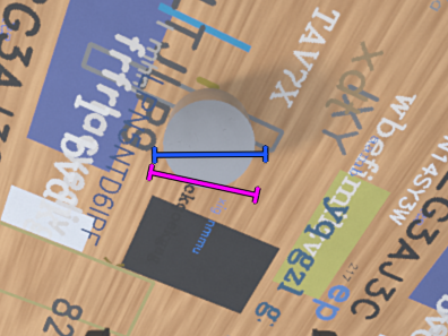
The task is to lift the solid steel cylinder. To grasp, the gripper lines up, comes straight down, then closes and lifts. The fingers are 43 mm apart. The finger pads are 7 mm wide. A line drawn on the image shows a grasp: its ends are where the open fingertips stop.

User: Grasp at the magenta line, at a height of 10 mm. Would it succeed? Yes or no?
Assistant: No
